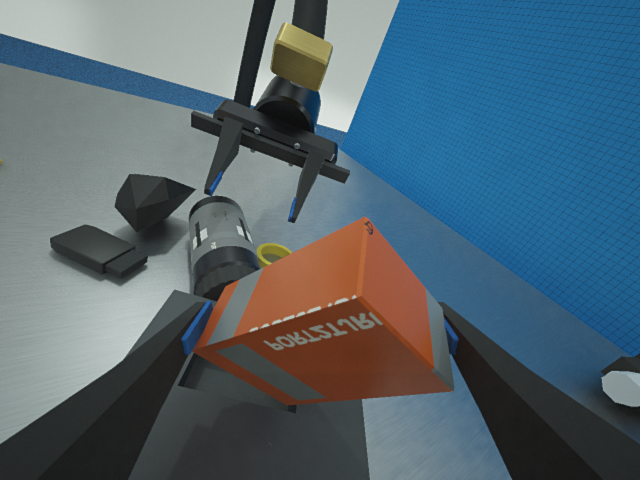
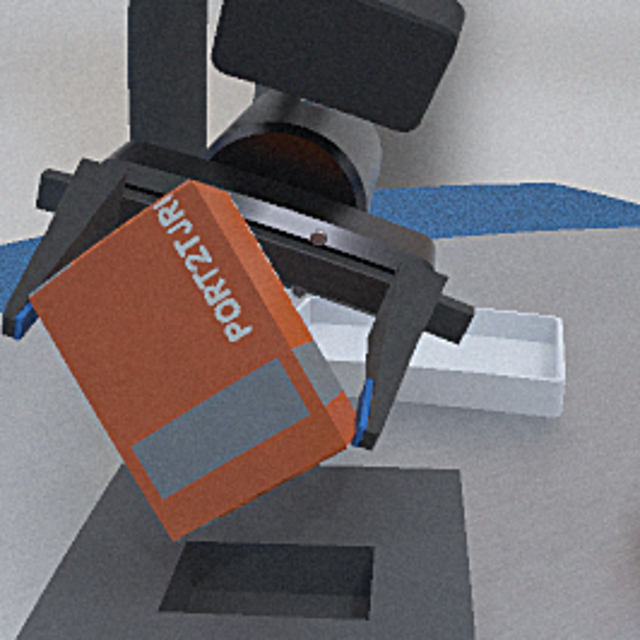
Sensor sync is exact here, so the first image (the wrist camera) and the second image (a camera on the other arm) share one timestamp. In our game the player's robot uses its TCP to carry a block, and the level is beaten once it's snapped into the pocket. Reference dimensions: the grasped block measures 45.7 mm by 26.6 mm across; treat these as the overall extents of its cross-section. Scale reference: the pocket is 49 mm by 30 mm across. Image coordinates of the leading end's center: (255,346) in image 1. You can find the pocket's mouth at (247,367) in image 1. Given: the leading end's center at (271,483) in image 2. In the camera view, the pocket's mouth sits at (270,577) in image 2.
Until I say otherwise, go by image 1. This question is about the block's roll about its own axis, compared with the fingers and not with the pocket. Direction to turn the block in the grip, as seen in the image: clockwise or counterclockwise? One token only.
counterclockwise
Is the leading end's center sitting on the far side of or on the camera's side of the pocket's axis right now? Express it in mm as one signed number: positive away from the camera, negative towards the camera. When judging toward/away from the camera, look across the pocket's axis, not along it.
-6.0
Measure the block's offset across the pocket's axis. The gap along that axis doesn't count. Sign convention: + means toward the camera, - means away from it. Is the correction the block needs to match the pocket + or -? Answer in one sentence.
The correction is -.
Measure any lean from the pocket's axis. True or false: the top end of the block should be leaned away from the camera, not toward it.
True
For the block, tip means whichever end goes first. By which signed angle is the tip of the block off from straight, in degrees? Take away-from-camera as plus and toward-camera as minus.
+14.5°
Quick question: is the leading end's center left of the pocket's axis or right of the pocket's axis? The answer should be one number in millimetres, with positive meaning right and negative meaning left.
-0.2
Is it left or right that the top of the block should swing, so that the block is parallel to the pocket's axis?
Left
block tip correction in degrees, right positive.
31.7
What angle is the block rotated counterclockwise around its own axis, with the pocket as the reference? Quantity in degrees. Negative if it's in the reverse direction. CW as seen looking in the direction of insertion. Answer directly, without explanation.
0.0
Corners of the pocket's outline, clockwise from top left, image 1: (206,326), (302,352), (295,413), (177,385)
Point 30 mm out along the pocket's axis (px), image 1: (264,323)
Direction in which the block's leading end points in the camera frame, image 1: [-0.75, 0.38, 0.54]
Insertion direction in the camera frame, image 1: [-0.35, 0.80, 0.48]
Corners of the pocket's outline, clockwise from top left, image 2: (186,541), (374,546), (369,620), (157,611)
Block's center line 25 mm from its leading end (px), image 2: (216,390)
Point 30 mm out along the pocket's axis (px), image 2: (262,467)
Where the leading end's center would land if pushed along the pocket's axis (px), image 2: (276,563)
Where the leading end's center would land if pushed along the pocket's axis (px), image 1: (242,378)
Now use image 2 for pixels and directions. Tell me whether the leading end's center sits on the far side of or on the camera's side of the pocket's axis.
Far side
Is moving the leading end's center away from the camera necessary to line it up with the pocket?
No
